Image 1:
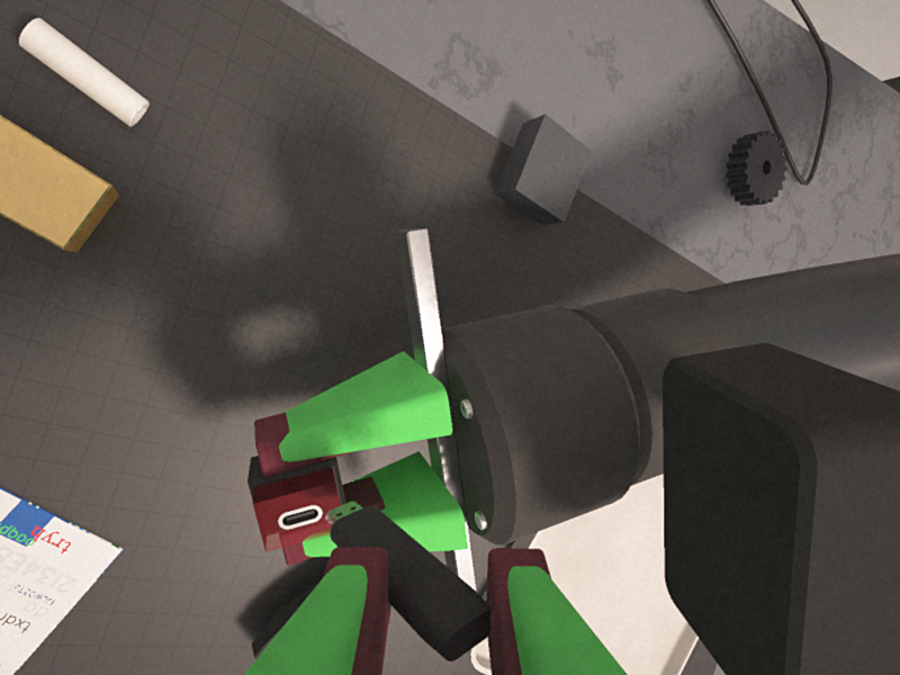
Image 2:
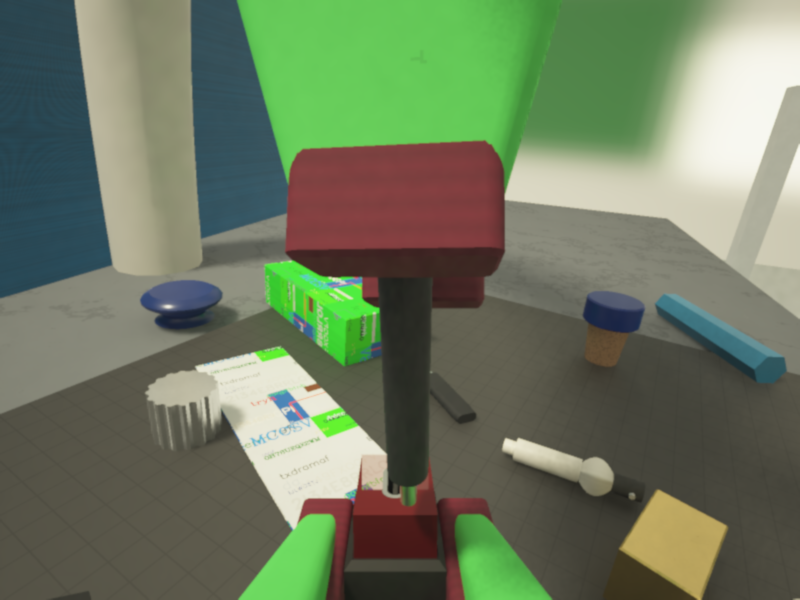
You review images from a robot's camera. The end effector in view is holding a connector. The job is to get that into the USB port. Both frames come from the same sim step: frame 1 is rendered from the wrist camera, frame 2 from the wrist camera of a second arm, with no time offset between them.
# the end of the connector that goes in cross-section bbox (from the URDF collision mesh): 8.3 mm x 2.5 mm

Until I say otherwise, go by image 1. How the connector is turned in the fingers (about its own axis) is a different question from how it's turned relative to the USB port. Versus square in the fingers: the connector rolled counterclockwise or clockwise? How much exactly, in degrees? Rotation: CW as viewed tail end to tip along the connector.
Counterclockwise, 5°
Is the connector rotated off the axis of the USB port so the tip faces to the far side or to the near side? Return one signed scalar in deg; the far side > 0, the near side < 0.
1
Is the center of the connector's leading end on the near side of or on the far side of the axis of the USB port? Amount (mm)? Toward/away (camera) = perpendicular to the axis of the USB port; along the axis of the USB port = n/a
Near side, 3 mm
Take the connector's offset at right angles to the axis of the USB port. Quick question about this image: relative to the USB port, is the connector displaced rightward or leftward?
It's displaced rightward.
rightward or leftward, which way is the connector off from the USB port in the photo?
rightward
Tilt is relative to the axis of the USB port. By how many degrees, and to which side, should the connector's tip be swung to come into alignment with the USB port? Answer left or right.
21 degrees, right
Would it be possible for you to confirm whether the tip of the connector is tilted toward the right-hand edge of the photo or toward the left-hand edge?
It is tilted toward the left-hand edge.
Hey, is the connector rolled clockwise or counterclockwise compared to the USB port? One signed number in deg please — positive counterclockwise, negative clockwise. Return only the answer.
-4
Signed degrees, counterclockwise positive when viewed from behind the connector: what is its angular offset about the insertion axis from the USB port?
-4
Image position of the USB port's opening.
(300, 517)
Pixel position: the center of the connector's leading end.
(340, 510)
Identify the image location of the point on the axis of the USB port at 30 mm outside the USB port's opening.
(304, 604)
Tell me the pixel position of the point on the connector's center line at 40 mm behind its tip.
(441, 605)
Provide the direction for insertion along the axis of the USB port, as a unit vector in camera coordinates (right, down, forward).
[-0.29, -0.23, 0.93]
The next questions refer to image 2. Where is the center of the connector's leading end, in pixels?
(409, 484)
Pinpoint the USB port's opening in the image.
(395, 481)
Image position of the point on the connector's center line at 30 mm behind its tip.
(407, 329)
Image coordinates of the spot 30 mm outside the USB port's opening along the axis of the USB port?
(395, 321)
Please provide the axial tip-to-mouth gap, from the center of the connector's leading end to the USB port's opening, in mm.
5 mm
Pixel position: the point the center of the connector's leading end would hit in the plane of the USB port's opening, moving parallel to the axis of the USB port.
(409, 514)
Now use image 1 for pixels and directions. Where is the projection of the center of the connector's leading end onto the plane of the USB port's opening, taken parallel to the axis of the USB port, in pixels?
(338, 498)
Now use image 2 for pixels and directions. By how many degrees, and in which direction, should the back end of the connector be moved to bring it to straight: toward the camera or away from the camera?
21°, away from the camera
